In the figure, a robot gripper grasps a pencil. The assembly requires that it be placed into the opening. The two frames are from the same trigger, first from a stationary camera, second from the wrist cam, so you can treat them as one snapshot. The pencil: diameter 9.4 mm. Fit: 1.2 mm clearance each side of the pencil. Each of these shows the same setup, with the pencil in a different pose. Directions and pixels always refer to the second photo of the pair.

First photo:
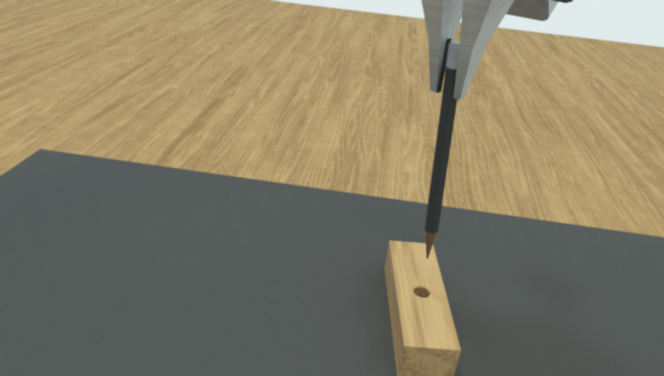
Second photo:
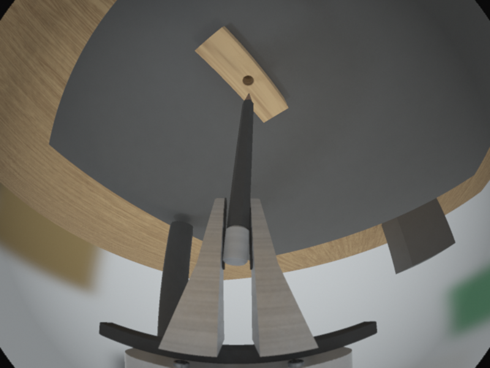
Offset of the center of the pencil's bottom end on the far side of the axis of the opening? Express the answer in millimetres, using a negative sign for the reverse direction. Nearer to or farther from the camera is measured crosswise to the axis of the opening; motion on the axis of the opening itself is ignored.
2
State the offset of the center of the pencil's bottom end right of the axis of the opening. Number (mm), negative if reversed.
-1
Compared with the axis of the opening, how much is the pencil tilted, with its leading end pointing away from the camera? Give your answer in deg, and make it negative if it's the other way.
0.8
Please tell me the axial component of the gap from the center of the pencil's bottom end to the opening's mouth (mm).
30 mm

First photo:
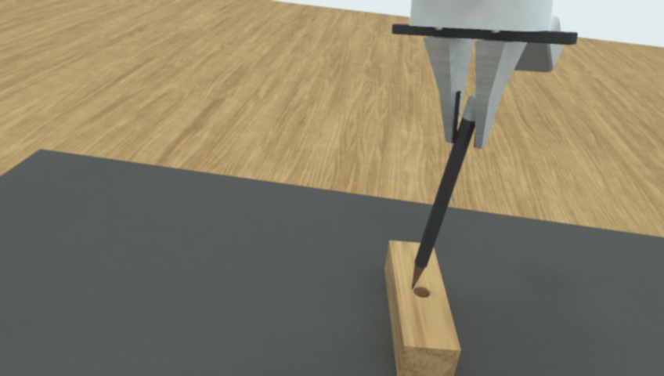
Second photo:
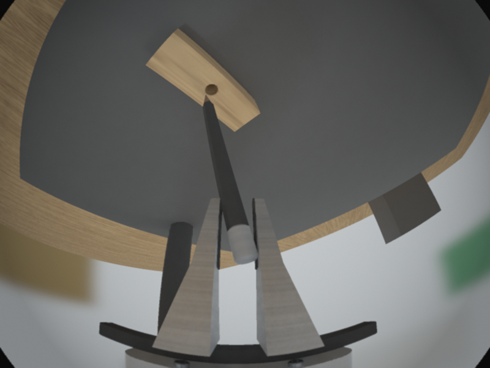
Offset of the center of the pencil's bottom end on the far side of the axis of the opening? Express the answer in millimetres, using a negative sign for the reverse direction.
5
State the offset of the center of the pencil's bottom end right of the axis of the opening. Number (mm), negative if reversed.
-6
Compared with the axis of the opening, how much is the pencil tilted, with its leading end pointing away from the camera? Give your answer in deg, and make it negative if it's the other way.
4.9
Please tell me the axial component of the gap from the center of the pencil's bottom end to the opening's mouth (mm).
1 mm
